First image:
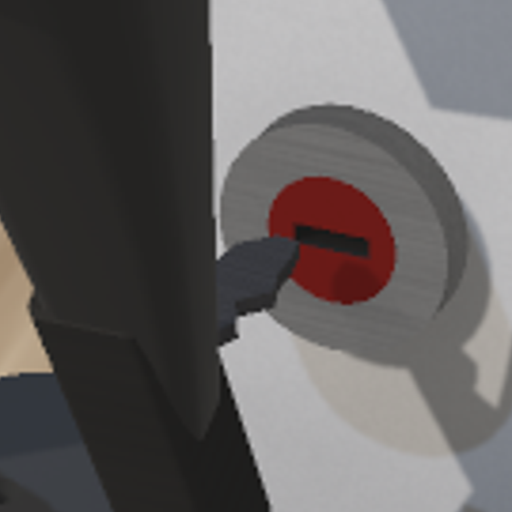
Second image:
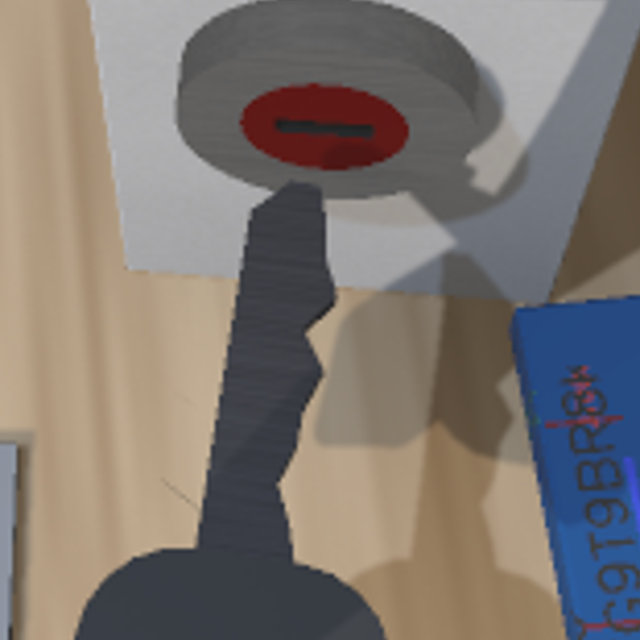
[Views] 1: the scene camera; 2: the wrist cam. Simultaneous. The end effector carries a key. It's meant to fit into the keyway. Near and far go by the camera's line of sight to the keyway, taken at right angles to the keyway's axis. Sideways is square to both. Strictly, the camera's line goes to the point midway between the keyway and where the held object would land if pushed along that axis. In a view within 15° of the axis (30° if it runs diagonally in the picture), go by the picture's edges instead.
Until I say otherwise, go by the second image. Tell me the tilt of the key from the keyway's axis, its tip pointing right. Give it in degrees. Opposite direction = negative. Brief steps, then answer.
Tip at (305, 188)
30 mm back along its center line: (249, 555)
If it were straight, that would be at (273, 554)
The difference has a component of 24.2 px left
At about 13.74 px/mm, that's 24.2 / 13.74 = 1.8 mm
Its rear end leans asin(1.8 / 30) = 3° that way, so its tip points right
Final answer: +3

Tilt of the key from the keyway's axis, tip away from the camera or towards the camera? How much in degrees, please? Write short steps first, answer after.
If it were straight, the key would be seen about 62° from end-on
It's seen about 64° from end-on
Its rear end leans 64 - 62 = 2° away from the camera, so its tip points towards the camera
Final answer: Towards, 2°

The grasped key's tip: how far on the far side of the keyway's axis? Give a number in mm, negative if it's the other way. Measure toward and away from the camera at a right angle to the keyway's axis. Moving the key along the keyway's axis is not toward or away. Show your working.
The second image: tip at (305, 188), keyway at (324, 128)
The first image: tip at (288, 246), keyway at (331, 240)
Let g be the gap along the axis, d the offset away from the second image's camera, and s the offset to the right in the second image
s ≈ -1.1 mm
In the second image it looks 4.8 mm out along the axis: 0.87 g + 0.5 d = 4.8
In the first image it looks -2.5 mm across the axis (down is positive): 0.63 d + 0.78 s = -2.5
Solving: g = 7.0 mm, d = -2.6 mm
Final answer: -2.6
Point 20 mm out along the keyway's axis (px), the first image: (236, 333)
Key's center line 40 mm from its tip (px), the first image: (55, 454)
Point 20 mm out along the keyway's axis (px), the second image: (305, 352)
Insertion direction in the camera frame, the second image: [0.10, -0.90, 0.43]
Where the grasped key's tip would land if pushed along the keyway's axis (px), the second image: (311, 111)
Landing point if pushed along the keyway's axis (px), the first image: (321, 215)
